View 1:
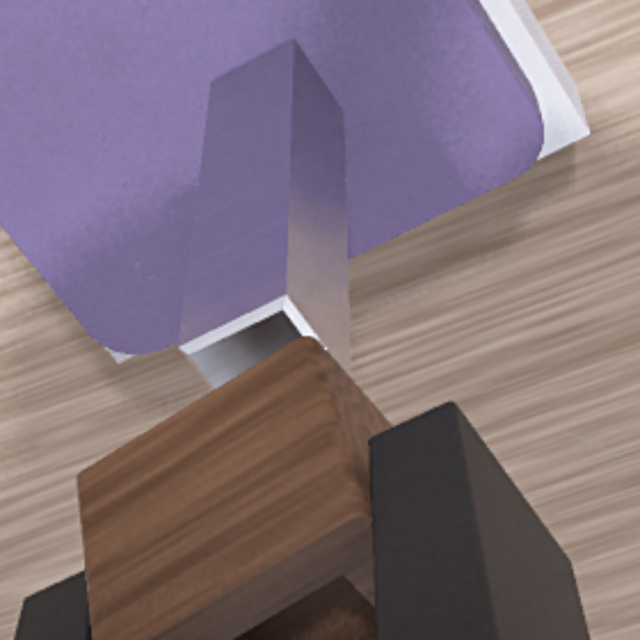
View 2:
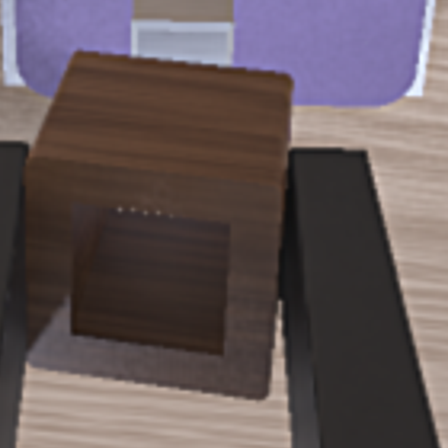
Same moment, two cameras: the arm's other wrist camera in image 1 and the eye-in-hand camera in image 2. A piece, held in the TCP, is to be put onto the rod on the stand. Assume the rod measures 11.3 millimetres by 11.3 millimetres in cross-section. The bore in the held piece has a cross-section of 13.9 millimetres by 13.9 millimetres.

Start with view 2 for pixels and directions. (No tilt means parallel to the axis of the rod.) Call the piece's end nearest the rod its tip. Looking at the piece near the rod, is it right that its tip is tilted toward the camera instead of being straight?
No
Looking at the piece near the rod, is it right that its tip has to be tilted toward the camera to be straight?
Yes
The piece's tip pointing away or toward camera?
away
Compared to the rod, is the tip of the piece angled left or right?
Right.
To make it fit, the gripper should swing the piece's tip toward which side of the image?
Left
